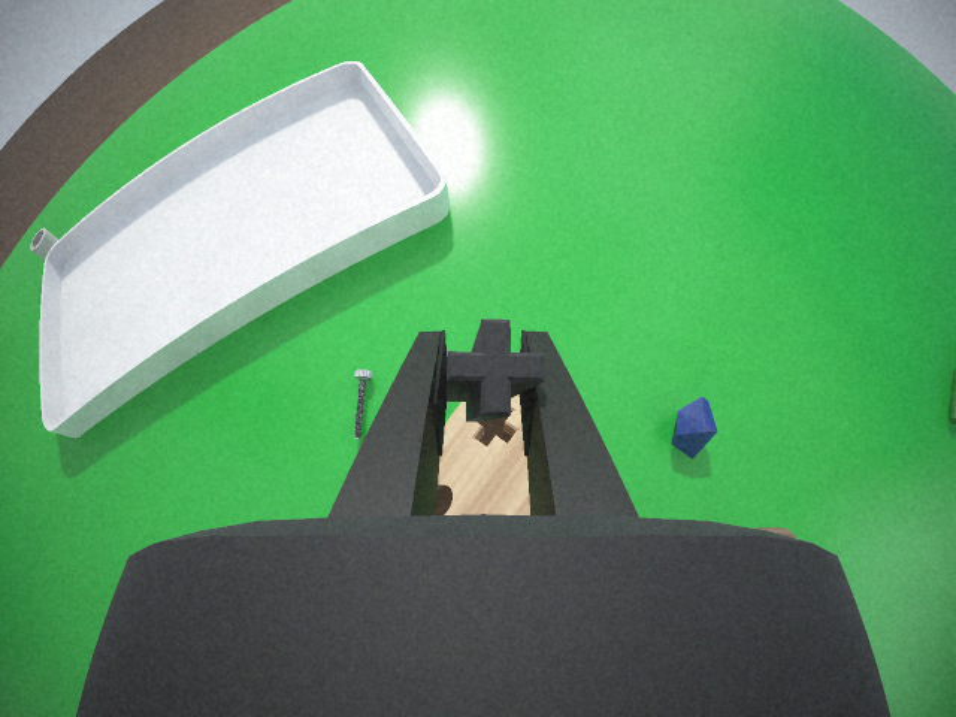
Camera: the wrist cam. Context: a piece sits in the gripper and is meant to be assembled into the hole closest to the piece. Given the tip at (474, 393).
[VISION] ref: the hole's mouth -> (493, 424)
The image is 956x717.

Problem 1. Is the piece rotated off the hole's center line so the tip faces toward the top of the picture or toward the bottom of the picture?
up
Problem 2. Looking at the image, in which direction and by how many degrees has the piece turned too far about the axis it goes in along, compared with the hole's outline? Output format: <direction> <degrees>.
counterclockwise 35
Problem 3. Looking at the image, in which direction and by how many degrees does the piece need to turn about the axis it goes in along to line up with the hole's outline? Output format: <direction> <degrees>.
clockwise 35
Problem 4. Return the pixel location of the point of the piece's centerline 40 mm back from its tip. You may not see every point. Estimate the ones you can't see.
(490, 373)
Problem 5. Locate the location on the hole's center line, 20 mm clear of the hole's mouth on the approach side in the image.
(493, 411)
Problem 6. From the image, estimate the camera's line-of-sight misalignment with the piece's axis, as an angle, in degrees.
6 degrees
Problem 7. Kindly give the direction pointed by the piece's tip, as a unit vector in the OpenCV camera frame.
[-0.08, 0.16, 0.98]
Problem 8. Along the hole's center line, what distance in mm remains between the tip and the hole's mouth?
Hard to tell when looking along the axis: roughly 33 to 49 mm. A look from the side would help.
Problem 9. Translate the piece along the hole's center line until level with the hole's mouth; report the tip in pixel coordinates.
(479, 422)
